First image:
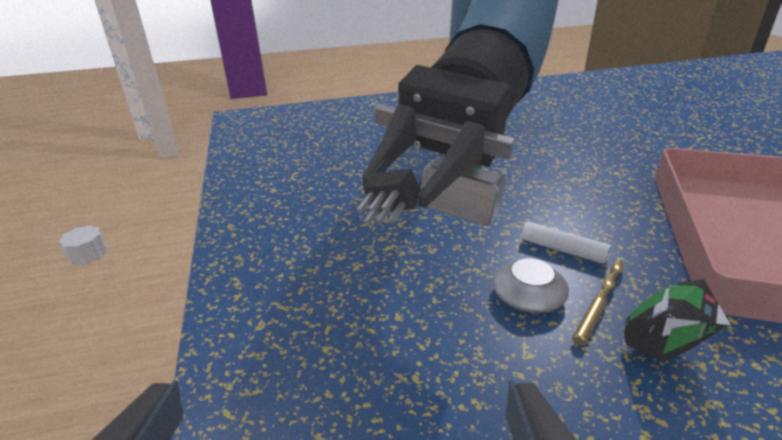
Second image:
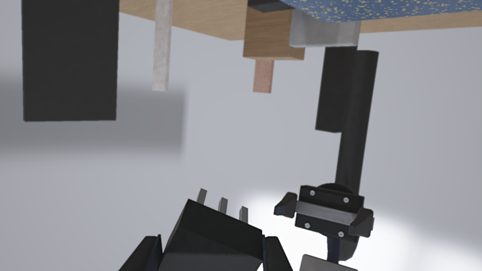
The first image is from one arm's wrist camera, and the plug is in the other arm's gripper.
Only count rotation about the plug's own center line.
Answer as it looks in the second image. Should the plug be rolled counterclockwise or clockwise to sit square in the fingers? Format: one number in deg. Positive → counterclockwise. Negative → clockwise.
+26
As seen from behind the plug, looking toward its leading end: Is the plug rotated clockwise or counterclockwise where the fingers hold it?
clockwise
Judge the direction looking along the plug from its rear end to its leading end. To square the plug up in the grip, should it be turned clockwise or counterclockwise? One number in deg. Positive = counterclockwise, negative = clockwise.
+26
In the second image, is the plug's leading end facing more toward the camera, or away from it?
away
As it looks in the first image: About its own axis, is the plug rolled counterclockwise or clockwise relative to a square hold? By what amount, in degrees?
26° counterclockwise
